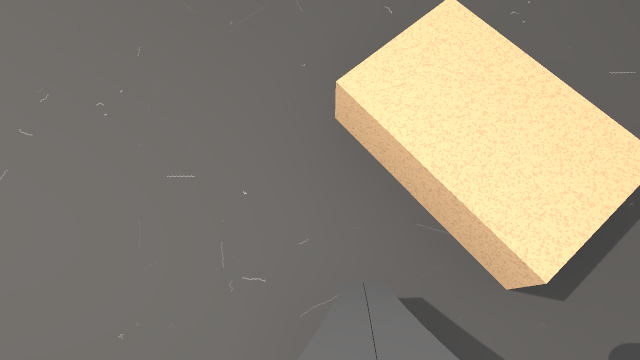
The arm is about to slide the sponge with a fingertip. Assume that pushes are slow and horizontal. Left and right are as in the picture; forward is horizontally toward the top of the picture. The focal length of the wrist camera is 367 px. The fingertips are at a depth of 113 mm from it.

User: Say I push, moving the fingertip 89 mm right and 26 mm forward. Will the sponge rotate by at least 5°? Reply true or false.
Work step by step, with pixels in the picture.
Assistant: The push goes from (362, 290) to (632, 207).
In the picture, it goes mostly right.
The center of mass is at (477, 135). Projected to the push's height, it's at (483, 127).
The push's line passes below the center of mass.
Pushing right, below the center of mass, turns it counterclockwise.
Answer: true
